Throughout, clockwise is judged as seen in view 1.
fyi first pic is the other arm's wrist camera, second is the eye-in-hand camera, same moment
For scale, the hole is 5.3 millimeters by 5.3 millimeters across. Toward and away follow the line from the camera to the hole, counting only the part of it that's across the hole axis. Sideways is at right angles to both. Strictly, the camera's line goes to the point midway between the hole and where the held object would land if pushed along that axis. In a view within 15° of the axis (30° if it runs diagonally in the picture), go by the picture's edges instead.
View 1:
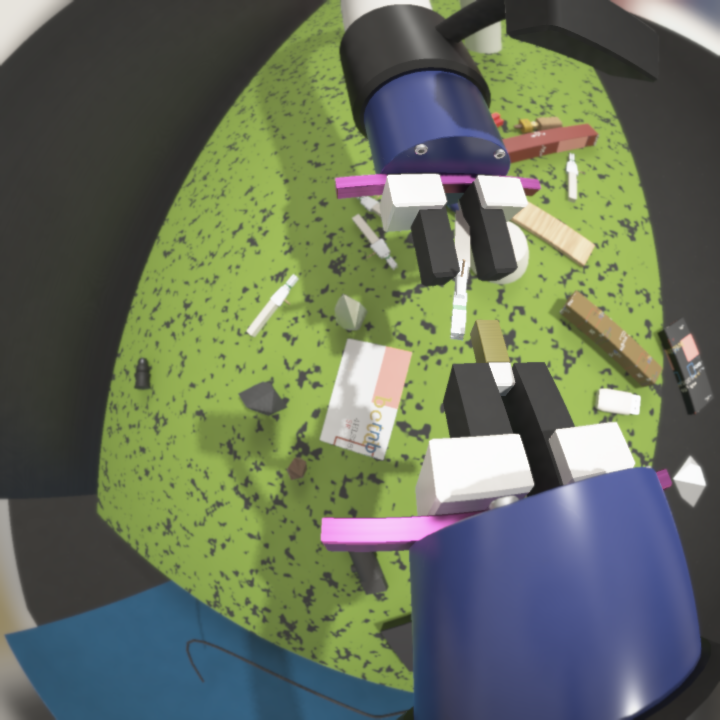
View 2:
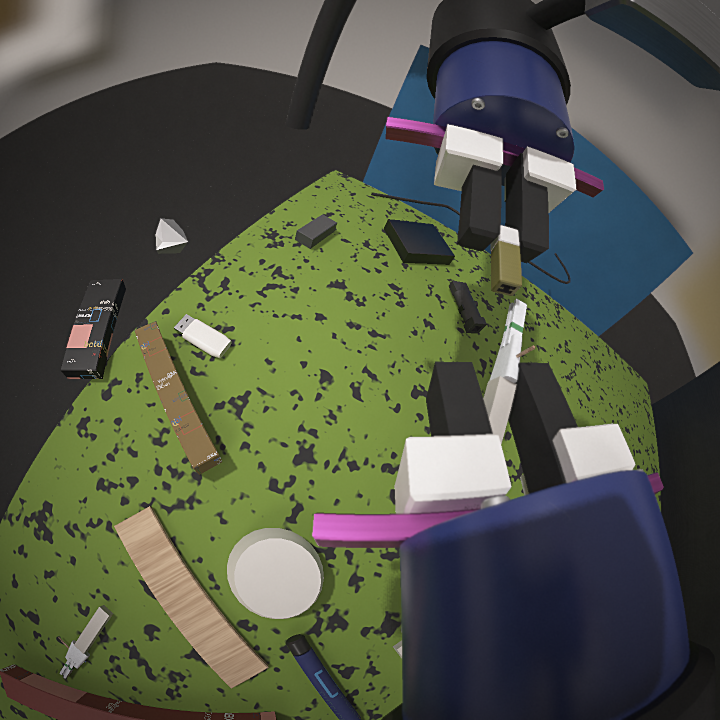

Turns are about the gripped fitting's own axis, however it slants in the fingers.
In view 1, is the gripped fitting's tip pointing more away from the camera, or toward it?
Toward

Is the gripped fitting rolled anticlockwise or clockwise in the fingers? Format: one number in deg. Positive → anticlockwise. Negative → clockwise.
9

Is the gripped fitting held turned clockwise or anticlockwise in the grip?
Anticlockwise
